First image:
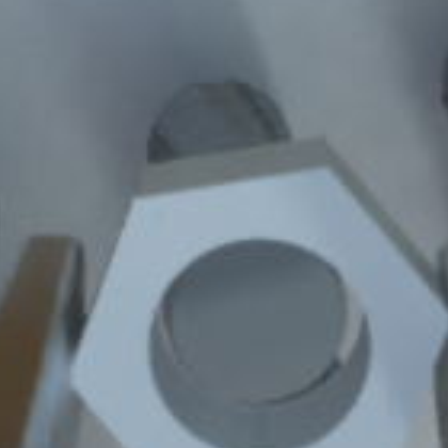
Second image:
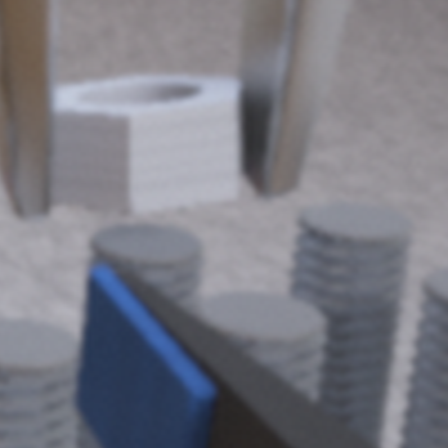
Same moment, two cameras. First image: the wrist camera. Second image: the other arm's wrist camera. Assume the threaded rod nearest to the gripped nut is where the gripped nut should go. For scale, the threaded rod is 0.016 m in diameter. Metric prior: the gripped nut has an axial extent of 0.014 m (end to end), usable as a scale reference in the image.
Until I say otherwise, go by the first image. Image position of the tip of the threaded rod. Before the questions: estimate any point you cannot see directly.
(257, 318)
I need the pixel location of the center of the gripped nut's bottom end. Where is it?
(259, 303)
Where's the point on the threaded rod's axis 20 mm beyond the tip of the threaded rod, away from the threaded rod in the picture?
(277, 410)
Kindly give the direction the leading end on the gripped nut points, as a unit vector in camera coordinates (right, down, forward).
[0.02, -0.08, 1.00]
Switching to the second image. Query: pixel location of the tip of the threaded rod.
(147, 239)
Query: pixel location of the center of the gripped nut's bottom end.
(141, 189)
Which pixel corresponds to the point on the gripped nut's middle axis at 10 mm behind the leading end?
(140, 119)
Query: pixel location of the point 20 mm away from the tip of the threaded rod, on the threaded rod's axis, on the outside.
(159, 99)
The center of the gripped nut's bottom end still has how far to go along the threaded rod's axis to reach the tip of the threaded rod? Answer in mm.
6 mm
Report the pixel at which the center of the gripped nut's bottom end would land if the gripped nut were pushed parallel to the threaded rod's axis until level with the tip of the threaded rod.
(138, 231)
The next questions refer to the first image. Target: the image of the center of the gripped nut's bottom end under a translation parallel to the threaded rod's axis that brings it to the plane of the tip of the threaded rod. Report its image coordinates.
(254, 278)
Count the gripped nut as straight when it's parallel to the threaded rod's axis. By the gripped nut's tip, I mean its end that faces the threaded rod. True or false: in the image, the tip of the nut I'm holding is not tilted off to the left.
True
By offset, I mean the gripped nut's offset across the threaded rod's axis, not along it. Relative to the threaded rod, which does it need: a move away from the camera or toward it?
away
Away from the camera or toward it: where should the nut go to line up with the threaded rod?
Away from it
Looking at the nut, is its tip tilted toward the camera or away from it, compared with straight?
away
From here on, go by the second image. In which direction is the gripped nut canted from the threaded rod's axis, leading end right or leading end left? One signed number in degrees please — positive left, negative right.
-6
